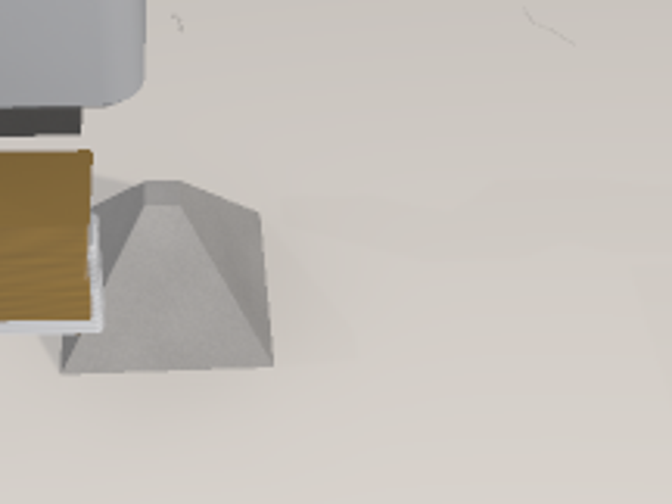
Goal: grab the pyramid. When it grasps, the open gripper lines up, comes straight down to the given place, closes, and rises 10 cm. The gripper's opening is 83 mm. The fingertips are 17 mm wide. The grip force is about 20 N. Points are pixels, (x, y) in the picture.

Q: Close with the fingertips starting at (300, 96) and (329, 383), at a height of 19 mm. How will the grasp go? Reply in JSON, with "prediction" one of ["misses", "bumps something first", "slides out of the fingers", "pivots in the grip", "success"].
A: {"prediction": "misses"}
